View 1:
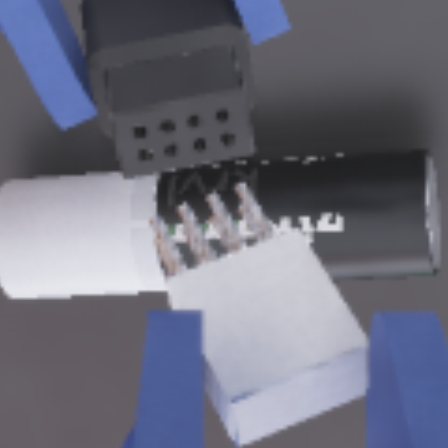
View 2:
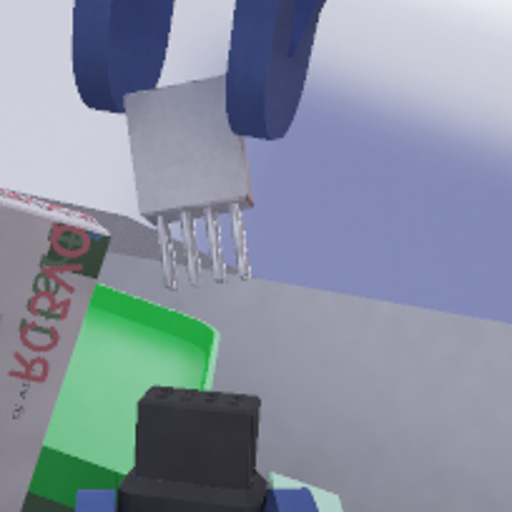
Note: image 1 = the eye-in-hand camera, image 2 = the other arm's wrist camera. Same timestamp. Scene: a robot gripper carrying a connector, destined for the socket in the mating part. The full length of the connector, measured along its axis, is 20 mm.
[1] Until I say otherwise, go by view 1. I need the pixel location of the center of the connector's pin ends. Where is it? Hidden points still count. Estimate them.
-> (199, 213)
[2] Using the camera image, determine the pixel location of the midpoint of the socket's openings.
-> (183, 136)
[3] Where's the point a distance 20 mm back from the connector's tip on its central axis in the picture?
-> (302, 395)
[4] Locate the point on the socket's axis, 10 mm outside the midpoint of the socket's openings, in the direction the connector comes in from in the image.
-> (196, 198)
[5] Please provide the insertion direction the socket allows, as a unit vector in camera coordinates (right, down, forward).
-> [-0.13, -0.50, 0.86]
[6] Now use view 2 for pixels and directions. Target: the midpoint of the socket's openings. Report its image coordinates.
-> (200, 397)
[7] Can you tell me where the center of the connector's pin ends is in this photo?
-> (207, 283)
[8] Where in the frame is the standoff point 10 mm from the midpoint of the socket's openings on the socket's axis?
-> (206, 303)
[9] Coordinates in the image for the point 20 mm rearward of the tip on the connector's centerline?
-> (181, 94)
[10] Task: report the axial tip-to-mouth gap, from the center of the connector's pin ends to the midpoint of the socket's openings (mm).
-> 12 mm
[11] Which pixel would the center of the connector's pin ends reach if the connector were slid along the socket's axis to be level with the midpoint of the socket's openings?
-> (200, 396)
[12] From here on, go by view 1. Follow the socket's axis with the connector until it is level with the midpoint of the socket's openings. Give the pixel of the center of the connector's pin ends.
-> (184, 137)
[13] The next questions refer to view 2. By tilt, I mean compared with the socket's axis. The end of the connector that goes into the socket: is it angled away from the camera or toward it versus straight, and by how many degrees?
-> Toward the camera, 15°
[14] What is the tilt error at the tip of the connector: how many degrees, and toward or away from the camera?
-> 15° toward the camera
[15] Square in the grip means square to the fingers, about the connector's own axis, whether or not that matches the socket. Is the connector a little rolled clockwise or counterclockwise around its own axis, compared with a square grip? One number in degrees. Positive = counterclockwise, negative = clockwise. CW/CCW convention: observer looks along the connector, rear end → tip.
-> 7
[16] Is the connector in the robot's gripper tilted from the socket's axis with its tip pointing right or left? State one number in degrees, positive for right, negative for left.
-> 12
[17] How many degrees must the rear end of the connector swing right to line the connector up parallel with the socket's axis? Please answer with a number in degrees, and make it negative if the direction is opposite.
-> 12
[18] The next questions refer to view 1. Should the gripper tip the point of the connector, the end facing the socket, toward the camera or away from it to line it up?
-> Away from it
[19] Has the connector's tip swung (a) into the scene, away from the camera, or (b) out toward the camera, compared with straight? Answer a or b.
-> b
